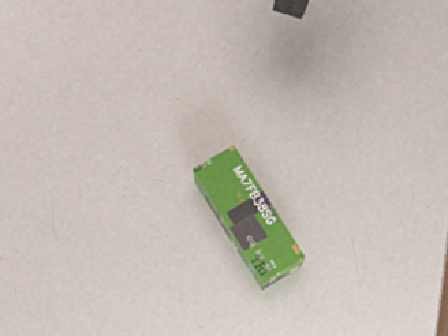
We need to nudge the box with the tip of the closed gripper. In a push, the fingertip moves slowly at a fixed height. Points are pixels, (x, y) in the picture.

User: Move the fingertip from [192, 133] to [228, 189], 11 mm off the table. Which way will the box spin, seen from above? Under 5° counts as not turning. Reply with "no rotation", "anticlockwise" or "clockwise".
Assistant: no rotation
